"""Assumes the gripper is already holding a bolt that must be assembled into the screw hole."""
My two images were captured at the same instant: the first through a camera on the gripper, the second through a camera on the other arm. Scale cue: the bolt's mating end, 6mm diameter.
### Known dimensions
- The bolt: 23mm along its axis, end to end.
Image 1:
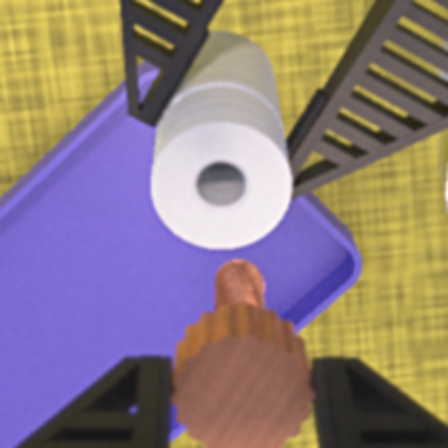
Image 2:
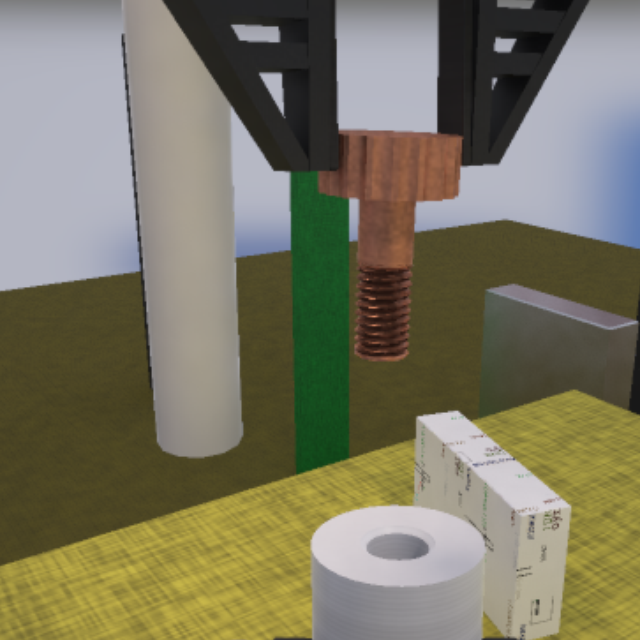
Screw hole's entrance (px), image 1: [221, 186]
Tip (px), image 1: [238, 279]
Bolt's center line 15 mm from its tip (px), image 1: [240, 350]
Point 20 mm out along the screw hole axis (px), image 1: [222, 263]
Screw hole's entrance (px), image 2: [397, 542]
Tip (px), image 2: [381, 354]
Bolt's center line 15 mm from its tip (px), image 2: [386, 214]
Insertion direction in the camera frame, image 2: [0.00, 0.97, 0.26]
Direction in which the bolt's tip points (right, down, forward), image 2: [-0.03, 0.95, 0.30]
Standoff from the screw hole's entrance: 22.4 mm
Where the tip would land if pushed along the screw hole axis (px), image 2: [379, 543]
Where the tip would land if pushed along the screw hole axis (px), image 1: [234, 192]
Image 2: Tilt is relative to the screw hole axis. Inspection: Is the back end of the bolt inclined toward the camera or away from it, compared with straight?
The back end is inclined 2° toward the camera.
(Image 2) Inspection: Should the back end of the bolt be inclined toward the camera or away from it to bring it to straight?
The back end should be inclined 2° away from the camera.
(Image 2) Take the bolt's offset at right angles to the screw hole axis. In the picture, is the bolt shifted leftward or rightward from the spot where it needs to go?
It's shifted leftward.
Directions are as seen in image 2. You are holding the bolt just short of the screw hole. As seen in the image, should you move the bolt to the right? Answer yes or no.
Yes
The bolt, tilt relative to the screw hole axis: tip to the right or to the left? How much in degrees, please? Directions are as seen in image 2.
2° left
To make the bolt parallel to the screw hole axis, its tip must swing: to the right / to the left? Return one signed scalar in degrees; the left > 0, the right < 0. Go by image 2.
-2
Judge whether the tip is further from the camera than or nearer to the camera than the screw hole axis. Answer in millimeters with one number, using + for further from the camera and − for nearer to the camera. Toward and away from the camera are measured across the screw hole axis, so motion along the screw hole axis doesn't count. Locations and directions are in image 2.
-0.3
